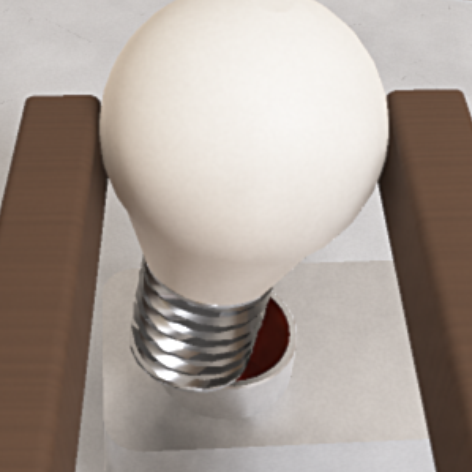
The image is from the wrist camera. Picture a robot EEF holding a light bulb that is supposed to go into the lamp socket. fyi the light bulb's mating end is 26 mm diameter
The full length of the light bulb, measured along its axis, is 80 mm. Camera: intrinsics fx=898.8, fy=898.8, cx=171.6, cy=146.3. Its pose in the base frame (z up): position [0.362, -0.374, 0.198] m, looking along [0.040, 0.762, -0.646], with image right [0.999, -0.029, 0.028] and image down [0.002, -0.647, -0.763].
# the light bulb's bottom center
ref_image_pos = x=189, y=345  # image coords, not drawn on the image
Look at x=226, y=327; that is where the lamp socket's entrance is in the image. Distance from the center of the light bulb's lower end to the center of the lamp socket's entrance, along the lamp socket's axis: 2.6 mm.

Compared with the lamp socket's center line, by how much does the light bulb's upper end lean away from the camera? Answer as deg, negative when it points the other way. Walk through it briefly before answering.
If it were straight, the light bulb would be seen about 37° from end-on
It's seen about 42° from end-on
Its upper end leans 42 - 37 = 5° further from the camera, so its bottom points nearer to the camera
Final answer: +5
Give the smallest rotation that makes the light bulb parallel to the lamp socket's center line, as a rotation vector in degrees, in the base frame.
[3, -7, 0]
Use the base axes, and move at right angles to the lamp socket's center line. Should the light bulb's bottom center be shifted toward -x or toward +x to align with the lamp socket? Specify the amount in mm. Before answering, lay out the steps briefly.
Move to the right ≈ 7.5 mm, along [0.99, -0.13, 0.00]
Move further from the camera ≈ 7.6 mm, along [0.13, 0.99, 0.00]
x: 7.5 × 0.99 + 7.6 × 0.13 = 8.4 mm
Final answer: +x, 8.4 mm
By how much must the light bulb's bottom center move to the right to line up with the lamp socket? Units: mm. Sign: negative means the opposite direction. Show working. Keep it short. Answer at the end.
Bottom at x=189, y=345, lamp socket at x=226, y=327
Gap along the axis ≈ 2.6 mm
Pushed straight in, it lands at x=188, y=353
Its miss has a component of 35.6 px to the left
Scale that way ≈ 4.73 px/mm
Offset = 35.6 / 4.73 = 7.5 mm
Final answer: +7.5
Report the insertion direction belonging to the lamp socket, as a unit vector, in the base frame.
[0.00, 0.00, -1.00]
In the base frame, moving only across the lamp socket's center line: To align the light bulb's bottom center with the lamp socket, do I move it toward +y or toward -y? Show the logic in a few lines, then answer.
Move to the right ≈ 7.5 mm, along [0.99, -0.13, 0.00]
Move further from the camera ≈ 7.6 mm, along [0.13, 0.99, 0.00]
y: 7.5 × -0.13 + 7.6 × 0.99 = 6.5 mm
Final answer: +y
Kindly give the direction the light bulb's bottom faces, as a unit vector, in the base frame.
[-0.12, -0.06, -0.99]
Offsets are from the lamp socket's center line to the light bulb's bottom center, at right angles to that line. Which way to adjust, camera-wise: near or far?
Far.
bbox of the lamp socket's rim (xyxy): [163, 280, 290, 381]
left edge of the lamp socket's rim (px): x=163, y=321
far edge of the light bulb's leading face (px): x=193, y=304
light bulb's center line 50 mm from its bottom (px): x=235, y=154
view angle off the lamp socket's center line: 39 degrees
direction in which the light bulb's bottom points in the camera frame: [-0.15, 0.79, 0.59]
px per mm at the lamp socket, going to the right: 4.7
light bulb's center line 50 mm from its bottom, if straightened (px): x=200, y=164
